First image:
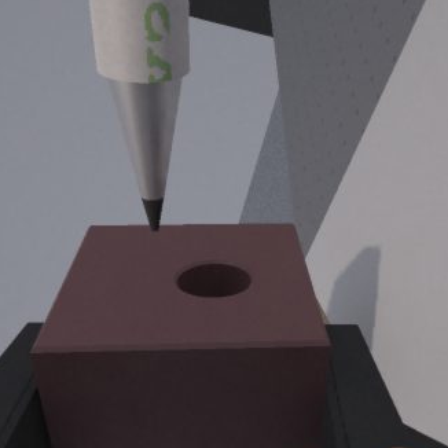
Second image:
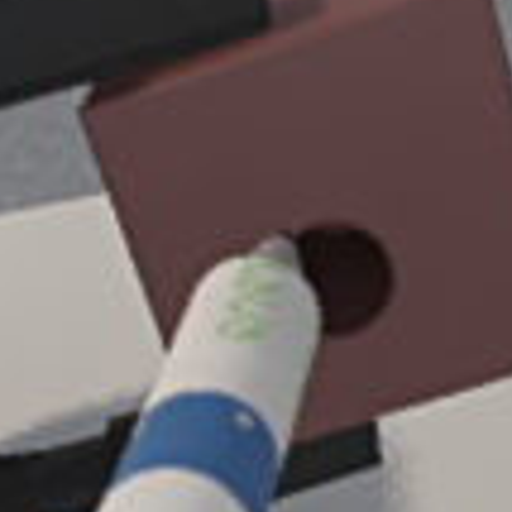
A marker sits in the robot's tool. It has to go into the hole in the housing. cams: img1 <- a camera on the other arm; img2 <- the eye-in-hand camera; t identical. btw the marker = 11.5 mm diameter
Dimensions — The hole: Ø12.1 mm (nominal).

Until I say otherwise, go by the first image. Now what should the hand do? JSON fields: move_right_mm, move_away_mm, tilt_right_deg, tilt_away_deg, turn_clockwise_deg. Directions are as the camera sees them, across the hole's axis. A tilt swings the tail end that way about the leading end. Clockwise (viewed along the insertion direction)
{"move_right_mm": 8.8, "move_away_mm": 1.6, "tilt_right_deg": -1, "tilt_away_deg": 7, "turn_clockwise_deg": 0}
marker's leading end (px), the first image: (154, 229)
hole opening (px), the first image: (214, 277)
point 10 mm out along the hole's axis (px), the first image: (212, 220)
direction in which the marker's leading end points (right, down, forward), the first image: [-0.05, 0.79, 0.62]
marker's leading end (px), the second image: (285, 234)
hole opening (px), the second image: (333, 282)
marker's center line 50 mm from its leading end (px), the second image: (209, 446)
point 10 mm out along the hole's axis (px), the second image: (333, 311)
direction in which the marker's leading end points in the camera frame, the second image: [0.14, -0.54, 0.83]
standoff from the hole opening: 9.5 mm
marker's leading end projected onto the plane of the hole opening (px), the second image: (287, 209)
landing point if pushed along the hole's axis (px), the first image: (159, 285)
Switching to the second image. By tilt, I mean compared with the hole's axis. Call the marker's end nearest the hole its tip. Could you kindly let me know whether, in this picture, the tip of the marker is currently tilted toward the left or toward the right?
The tip is tilted toward the right.
